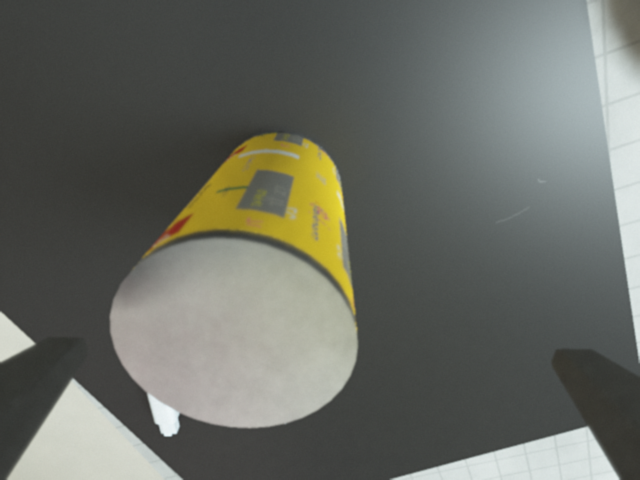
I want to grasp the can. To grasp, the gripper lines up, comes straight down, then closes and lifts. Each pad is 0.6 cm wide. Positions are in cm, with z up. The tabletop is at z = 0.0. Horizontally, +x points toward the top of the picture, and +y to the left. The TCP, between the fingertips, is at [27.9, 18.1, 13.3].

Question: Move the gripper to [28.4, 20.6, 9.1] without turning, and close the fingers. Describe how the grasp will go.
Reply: It's held firmly, and lifts cleanly.

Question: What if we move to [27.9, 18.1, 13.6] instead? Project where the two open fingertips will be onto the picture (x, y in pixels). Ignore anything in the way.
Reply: [80, 353] and [559, 364]
